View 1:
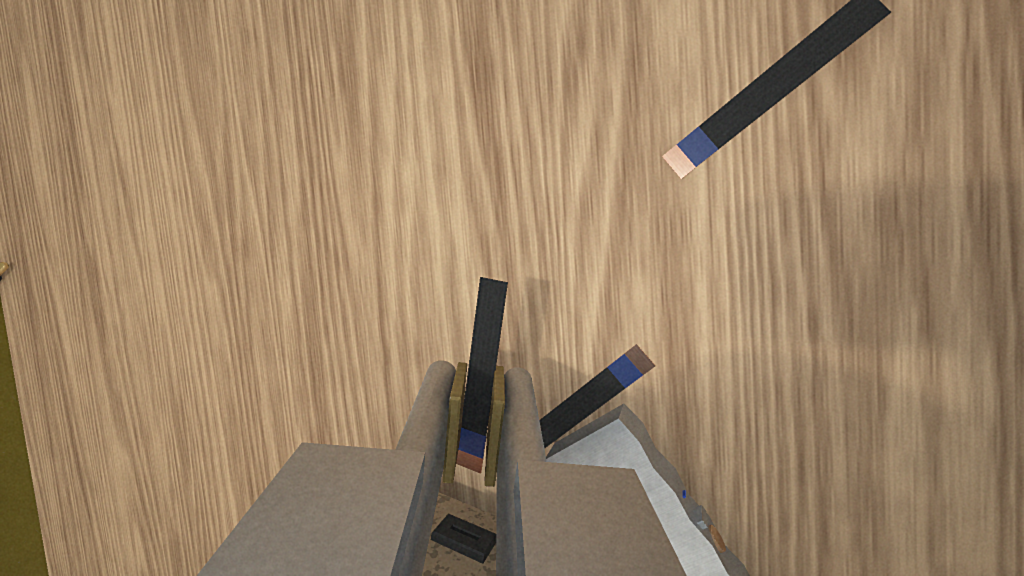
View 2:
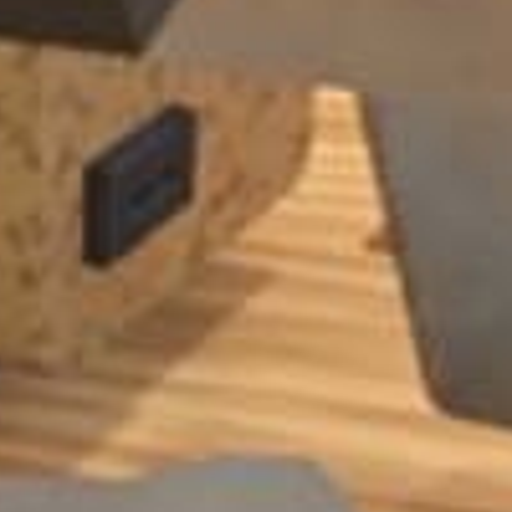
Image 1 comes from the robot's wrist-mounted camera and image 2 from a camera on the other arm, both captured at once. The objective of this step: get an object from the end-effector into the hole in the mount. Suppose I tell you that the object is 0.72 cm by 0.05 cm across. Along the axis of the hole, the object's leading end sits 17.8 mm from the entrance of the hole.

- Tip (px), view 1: [468, 468]
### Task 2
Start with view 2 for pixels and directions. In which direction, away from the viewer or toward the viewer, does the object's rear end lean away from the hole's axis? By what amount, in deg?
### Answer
0°
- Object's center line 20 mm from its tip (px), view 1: [478, 393]
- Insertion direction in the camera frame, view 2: [-0.79, -0.18, 0.58]
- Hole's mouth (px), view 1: [465, 532]
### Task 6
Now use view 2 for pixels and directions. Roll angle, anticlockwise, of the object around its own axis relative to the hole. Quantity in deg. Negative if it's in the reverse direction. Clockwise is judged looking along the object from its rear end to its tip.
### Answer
-1
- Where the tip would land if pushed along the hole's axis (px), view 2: [163, 180]
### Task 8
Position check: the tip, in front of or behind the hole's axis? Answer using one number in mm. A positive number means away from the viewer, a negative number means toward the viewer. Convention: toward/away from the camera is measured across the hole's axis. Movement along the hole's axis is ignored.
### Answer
+1
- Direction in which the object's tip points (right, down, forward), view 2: [-0.79, -0.19, 0.58]
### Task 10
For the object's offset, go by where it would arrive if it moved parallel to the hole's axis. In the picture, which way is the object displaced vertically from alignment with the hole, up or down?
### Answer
Up
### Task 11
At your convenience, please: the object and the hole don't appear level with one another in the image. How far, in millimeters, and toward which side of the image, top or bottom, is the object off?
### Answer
Toward the top, 1 mm
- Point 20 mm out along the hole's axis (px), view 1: [474, 461]
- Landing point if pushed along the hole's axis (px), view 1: [460, 530]
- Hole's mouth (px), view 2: [155, 188]
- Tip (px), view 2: [381, 229]
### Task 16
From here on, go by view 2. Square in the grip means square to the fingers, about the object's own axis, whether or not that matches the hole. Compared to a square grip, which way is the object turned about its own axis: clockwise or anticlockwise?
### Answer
Clockwise
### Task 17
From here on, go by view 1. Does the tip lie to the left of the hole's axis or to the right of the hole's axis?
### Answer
Left
